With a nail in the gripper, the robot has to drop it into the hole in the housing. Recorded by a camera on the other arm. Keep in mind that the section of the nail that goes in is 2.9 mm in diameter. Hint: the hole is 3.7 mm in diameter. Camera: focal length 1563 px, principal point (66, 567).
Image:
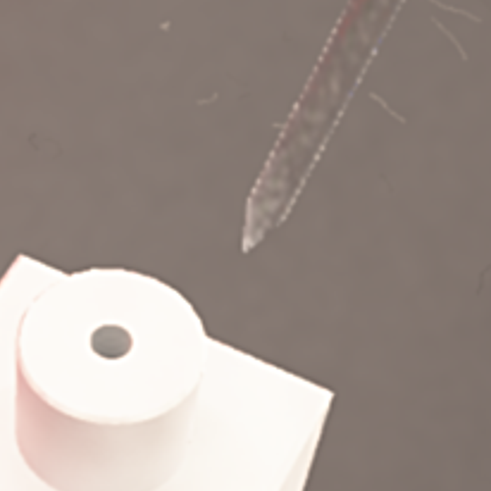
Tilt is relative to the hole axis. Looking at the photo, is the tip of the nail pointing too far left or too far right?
It's pointing too far left.
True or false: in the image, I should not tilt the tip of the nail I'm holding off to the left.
True
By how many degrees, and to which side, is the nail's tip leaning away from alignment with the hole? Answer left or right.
12.2 degrees, left
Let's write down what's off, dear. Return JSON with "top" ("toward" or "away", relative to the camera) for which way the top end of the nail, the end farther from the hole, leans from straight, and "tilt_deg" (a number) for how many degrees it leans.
{"top": "away", "tilt_deg": 3.3}
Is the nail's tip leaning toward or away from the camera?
It's leaning toward the camera.
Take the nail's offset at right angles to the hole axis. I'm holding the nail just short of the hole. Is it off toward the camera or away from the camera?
It's off toward the camera.
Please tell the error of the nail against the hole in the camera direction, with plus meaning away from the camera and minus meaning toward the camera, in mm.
-3 mm
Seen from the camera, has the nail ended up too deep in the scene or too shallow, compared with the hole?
Too shallow
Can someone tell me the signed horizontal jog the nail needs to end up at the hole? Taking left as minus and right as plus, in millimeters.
-9 mm
